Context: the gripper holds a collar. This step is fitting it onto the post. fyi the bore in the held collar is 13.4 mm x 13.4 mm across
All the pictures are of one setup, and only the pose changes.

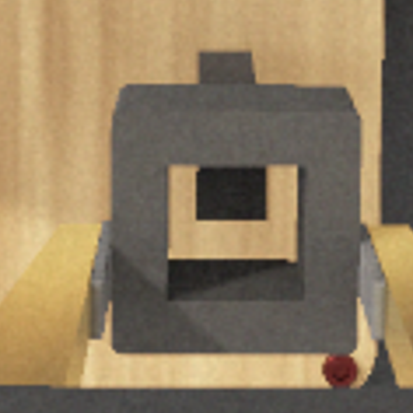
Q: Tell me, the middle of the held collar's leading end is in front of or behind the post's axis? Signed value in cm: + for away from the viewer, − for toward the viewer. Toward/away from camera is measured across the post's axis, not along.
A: 0.0

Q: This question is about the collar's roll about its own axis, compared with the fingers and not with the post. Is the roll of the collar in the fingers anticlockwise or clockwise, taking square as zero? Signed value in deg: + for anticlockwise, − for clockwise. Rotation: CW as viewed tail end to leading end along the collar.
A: 0

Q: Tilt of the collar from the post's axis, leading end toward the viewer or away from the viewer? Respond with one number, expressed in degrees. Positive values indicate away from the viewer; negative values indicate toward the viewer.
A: 0

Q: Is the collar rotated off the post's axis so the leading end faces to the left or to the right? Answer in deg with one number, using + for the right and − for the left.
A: 0

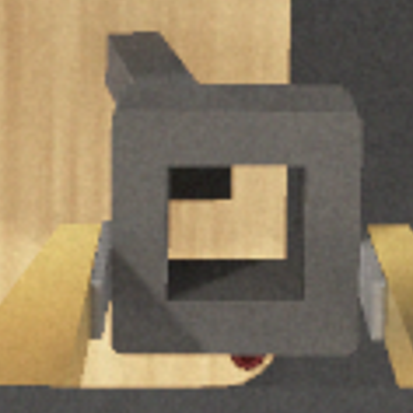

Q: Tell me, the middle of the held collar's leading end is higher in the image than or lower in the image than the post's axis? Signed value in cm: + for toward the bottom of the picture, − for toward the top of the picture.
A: +0.3

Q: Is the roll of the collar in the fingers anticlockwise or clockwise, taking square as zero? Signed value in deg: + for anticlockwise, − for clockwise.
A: 0

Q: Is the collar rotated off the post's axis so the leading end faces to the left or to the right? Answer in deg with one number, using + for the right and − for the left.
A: +9

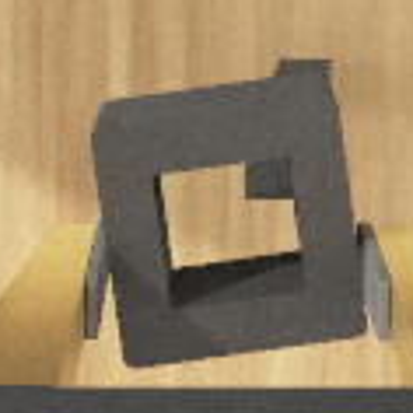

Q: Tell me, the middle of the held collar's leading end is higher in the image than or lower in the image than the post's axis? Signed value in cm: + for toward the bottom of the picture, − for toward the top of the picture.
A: +0.1

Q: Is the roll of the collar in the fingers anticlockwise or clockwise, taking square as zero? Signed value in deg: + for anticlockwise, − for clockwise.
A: +8

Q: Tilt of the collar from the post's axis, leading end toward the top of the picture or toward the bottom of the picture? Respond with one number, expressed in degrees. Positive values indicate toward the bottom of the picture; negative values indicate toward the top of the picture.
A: -3

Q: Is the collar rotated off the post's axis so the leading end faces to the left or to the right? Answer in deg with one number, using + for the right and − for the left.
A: -6

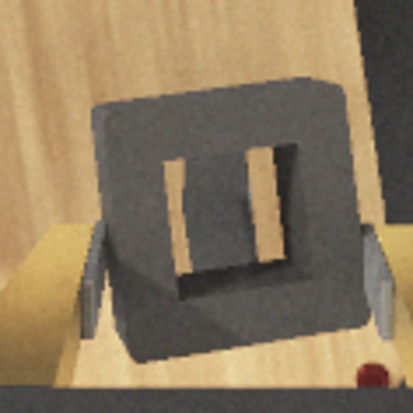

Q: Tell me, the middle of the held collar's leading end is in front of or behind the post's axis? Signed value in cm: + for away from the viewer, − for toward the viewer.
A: -0.7

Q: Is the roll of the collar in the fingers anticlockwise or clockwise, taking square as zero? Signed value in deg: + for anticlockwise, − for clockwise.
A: +7

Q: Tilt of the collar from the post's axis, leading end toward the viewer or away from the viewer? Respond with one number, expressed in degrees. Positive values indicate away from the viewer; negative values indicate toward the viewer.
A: +8

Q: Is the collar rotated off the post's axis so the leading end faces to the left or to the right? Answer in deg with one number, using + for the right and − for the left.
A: -10
